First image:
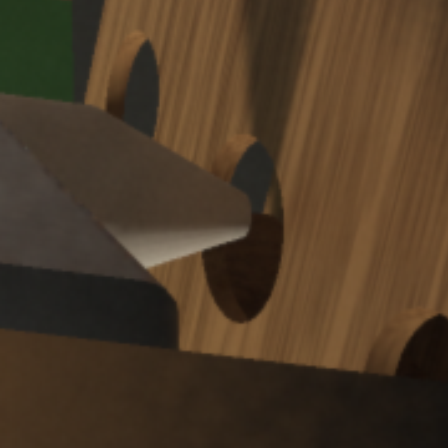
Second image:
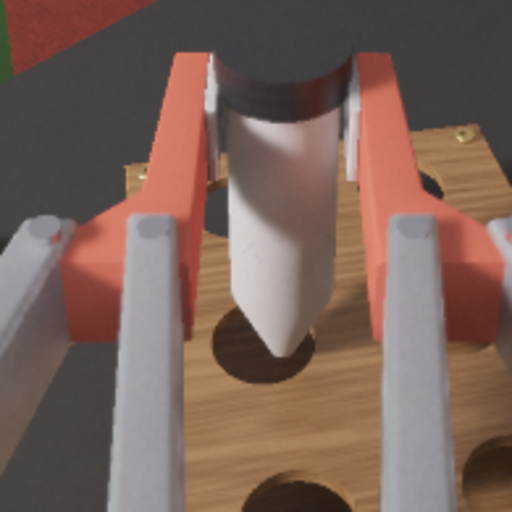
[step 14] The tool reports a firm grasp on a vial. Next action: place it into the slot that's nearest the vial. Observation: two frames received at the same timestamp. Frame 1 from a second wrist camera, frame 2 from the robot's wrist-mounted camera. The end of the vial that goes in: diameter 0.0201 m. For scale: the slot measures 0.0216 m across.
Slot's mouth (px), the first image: (239, 226)
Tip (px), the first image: (240, 214)
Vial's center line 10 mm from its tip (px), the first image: (155, 203)
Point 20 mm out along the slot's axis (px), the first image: (71, 203)
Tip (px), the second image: (282, 346)
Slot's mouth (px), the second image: (263, 340)
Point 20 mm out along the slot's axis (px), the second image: (262, 267)
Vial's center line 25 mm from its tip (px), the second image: (282, 256)
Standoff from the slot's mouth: 2.3 mm
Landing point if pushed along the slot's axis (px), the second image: (282, 355)
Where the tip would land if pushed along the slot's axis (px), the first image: (260, 217)

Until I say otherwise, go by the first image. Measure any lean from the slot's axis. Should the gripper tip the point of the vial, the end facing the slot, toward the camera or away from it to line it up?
Toward the camera

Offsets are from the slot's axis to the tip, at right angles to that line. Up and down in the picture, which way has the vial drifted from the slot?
Up

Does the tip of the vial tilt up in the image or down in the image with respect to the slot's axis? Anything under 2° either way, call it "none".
none

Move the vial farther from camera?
Yes

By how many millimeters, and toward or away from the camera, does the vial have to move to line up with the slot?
5.2 mm away from the camera.
